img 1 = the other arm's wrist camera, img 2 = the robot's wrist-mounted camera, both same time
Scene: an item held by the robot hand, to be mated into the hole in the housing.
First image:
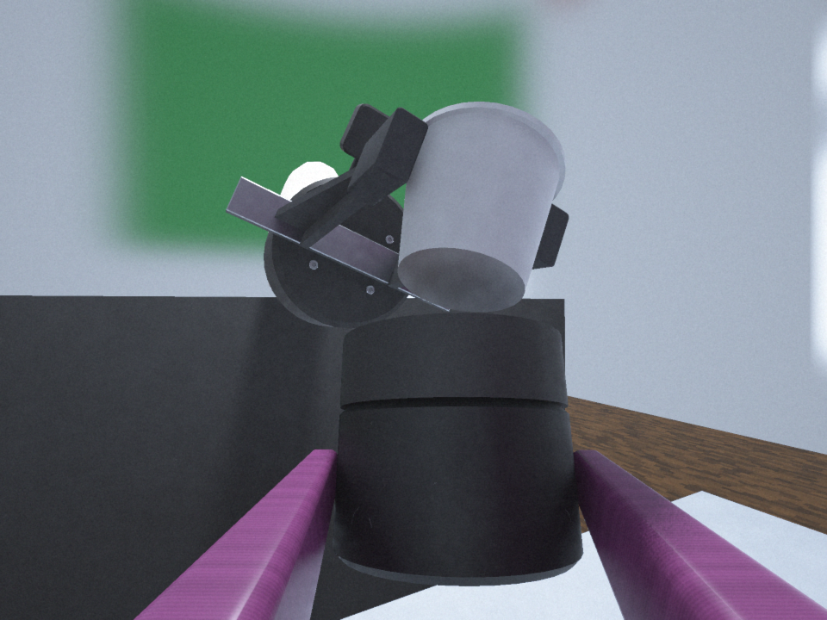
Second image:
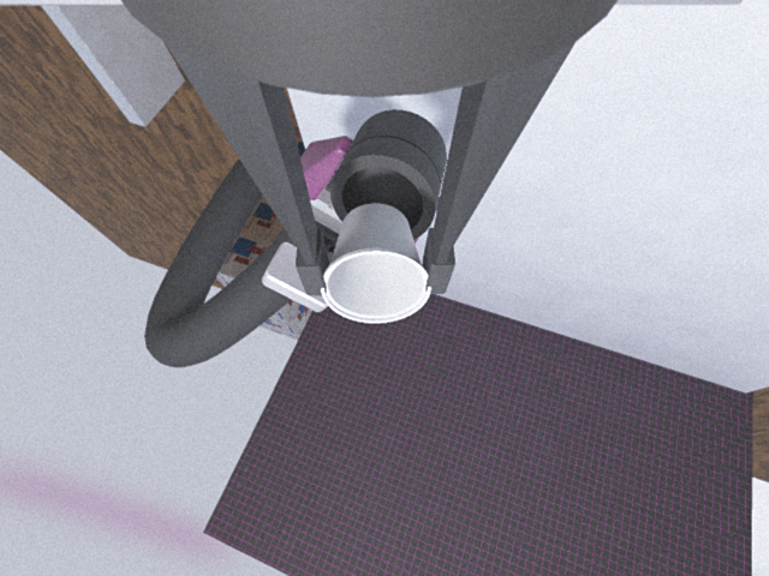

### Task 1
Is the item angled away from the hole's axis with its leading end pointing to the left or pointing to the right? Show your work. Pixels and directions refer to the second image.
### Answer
Leading end at x=375, y=230
30 mm back along its center line: x=375, y=274
If it were straight, that would be at x=360, y=273
The difference has a component of 15.4 px to the right
At about 2.22 px/mm, that's 15.4 / 2.22 = 6.9 mm
Its tail end leans asin(6.9 / 30) = 13° that way, so its leading end points to the left
Answer: left
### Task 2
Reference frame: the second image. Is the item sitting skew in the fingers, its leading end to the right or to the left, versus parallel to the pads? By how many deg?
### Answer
0°
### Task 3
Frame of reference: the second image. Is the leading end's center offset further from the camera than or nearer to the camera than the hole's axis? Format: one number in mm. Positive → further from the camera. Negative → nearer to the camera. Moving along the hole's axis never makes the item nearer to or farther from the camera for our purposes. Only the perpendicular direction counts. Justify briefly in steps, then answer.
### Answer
The second image: leading end at x=375, y=230, hole at x=382, y=204
The first image: leading end at x=459, y=283, hole at x=450, y=343
Let g be the gap along the axis, d the offset away from the second image's camera, and s the offset to the right in the second image
s ≈ 1.4 mm
In the second image it looks 13.3 mm out along the axis: 0.63 g + 0.78 d = 13.3
In the first image it looks 15.7 mm out along the axis: 0.97 g + 0.21 d - 0.07 s = 15.7
Solving: g = 15.3 mm, d = 4.7 mm
Answer: 4.7
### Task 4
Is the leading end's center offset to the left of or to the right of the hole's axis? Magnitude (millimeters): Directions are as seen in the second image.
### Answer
1.4 mm right
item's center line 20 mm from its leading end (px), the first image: x=471, y=222
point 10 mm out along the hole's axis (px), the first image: x=449, y=307
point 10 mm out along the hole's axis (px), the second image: x=377, y=216
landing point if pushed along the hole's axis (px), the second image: x=382, y=212
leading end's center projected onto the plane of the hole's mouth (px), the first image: x=461, y=339
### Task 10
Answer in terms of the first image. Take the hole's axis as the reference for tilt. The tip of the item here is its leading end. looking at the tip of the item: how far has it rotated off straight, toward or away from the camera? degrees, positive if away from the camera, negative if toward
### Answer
-8°
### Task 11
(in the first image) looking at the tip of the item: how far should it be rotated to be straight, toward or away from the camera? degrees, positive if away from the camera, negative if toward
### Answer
+8°
